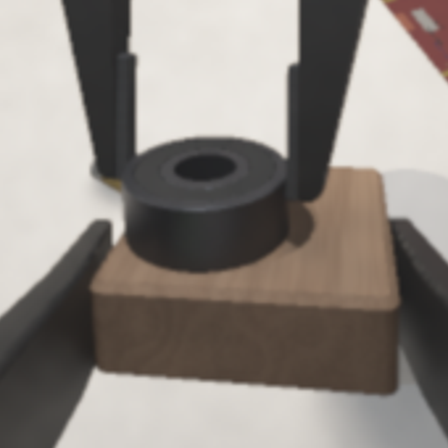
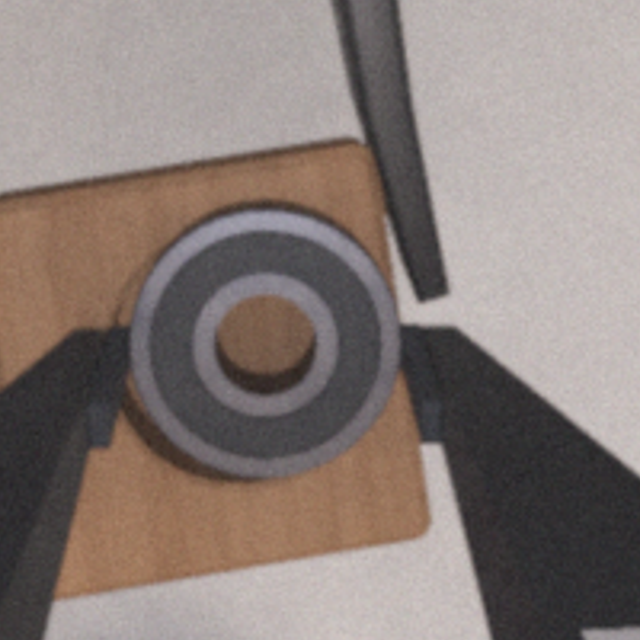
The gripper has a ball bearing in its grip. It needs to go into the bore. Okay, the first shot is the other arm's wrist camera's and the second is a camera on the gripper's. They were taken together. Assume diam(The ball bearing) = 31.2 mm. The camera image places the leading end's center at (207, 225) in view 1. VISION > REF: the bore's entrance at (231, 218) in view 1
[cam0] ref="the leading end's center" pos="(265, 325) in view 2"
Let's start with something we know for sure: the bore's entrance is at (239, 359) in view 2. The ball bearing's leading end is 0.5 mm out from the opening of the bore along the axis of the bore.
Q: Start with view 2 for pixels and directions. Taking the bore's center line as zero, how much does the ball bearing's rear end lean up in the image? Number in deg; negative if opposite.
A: 1

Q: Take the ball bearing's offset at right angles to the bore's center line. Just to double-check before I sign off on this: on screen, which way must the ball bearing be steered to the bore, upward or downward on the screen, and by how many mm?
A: Downward, 4.2 mm

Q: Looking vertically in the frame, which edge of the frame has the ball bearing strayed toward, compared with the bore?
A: The top edge

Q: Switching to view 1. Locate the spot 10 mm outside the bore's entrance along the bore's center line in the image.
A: (229, 169)

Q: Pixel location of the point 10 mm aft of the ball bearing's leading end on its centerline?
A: (205, 175)

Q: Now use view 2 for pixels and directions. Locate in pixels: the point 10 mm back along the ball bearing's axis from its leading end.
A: (265, 342)

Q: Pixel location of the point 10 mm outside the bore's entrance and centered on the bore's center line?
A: (238, 379)

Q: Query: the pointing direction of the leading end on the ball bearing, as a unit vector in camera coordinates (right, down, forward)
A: [-0.04, -0.10, 0.99]

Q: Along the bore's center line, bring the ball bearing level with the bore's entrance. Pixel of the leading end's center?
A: (265, 325)

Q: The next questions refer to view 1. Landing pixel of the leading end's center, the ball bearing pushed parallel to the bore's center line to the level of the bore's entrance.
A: (207, 227)

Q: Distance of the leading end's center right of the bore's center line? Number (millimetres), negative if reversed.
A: -4.5

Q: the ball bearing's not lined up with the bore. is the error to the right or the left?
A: to the left

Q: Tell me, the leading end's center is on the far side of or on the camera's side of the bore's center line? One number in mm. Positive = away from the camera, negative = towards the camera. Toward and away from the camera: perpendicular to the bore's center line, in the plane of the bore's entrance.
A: -2.8
